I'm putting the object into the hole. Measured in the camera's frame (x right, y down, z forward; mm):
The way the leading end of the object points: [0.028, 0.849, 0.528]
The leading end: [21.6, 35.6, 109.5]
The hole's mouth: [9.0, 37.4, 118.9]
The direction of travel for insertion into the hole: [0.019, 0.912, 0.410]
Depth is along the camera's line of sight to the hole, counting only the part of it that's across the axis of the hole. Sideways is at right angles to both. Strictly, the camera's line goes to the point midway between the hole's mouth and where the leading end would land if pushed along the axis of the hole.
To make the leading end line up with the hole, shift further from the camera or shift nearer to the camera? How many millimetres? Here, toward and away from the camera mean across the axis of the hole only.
5.8 mm further
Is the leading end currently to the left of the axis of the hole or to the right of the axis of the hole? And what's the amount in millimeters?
13.7 mm right
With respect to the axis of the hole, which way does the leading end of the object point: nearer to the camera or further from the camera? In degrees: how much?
8 degrees further
